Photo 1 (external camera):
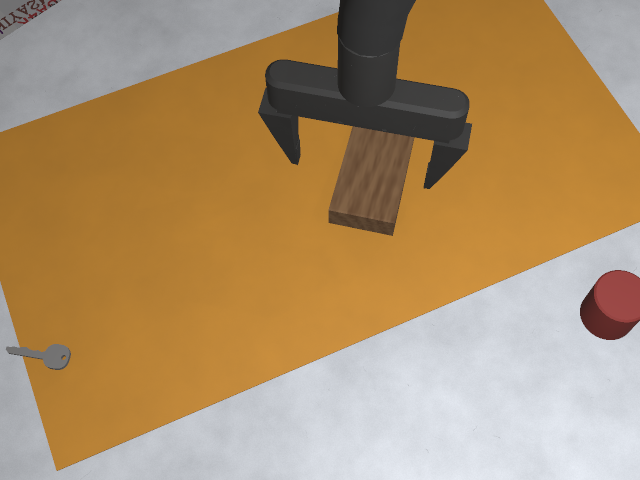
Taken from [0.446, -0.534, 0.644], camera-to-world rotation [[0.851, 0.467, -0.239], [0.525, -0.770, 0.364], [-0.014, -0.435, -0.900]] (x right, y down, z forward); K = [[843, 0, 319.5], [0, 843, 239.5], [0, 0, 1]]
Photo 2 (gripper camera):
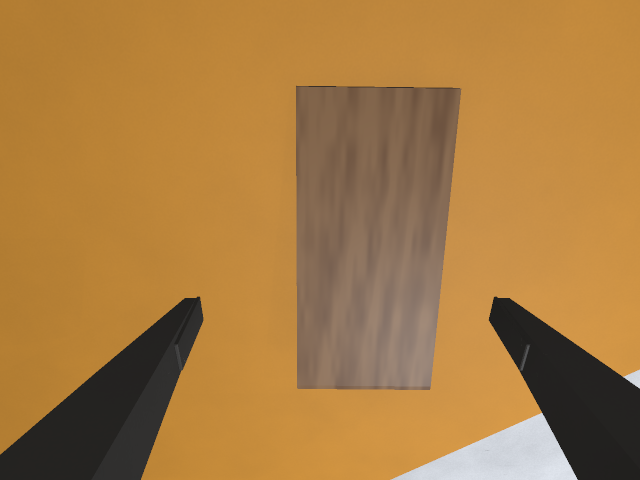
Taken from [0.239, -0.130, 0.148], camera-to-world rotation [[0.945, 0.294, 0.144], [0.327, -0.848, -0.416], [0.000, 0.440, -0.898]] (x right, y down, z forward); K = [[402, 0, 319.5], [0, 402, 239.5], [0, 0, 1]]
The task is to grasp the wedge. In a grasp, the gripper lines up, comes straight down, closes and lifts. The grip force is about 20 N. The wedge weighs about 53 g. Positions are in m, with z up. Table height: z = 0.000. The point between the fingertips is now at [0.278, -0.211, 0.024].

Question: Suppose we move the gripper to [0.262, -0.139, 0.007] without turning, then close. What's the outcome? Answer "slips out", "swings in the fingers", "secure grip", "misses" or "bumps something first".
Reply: misses

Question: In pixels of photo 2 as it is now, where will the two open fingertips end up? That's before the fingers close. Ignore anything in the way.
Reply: [212, 96] and [537, 96]

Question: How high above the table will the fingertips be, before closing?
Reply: 0.007 m

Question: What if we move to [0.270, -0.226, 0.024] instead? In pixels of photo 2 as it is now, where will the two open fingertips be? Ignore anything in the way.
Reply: [173, 333] and [452, 333]

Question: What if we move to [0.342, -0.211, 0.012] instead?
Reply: [358, 331] and [612, 331]

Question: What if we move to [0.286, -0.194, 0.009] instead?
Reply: [242, 258] and [517, 258]

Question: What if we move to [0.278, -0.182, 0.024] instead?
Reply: [219, 241] and [533, 241]

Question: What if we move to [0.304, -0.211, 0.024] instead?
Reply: [270, 326] and [551, 326]
